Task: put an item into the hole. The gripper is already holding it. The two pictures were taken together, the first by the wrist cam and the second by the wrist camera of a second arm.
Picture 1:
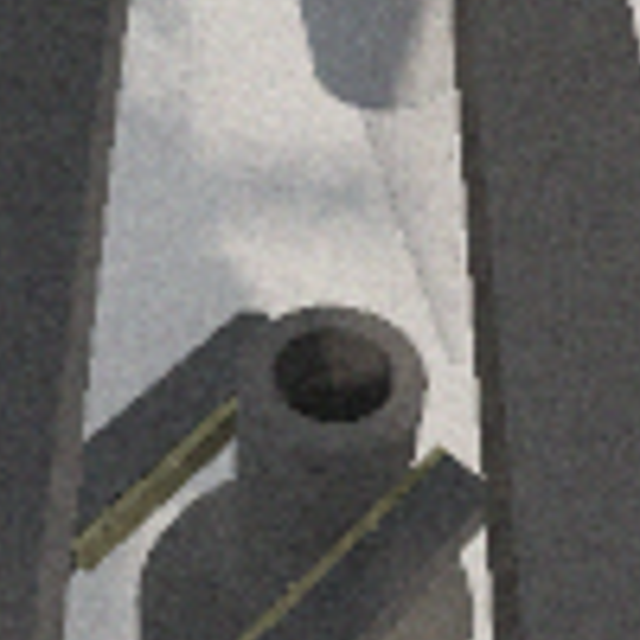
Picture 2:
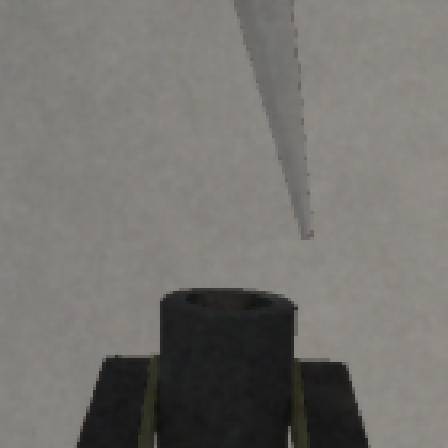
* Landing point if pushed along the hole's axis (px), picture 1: (446, 408)

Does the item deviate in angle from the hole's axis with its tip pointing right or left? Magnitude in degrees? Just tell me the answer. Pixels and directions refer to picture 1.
Right, 14°

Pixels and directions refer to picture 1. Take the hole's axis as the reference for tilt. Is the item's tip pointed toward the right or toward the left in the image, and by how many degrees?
Toward the right, 14°
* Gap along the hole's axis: 9 mm

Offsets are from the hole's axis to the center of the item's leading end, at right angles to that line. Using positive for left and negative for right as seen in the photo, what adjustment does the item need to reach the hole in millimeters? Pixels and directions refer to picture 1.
+12 mm

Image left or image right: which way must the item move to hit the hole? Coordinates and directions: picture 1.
Image left
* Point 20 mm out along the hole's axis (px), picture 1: (348, 252)
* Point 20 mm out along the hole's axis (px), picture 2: (236, 157)
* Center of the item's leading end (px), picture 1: (456, 358)

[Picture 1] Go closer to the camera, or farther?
Farther.
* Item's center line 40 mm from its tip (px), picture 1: (395, 48)

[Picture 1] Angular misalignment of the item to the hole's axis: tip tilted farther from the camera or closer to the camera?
Closer

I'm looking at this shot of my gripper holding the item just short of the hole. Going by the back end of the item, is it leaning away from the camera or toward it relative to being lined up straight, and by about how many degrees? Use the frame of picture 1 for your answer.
Away from the camera, 4°
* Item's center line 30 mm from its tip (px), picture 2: (269, 31)
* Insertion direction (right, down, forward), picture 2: [-0.05, 0.96, 0.27]
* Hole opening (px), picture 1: (334, 374)
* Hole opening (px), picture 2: (229, 300)
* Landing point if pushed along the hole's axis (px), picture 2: (303, 296)
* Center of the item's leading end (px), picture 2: (307, 237)

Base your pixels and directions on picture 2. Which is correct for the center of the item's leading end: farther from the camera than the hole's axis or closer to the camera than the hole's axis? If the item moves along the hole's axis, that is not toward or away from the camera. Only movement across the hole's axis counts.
Farther

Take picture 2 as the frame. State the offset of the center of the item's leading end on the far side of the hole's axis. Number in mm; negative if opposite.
6
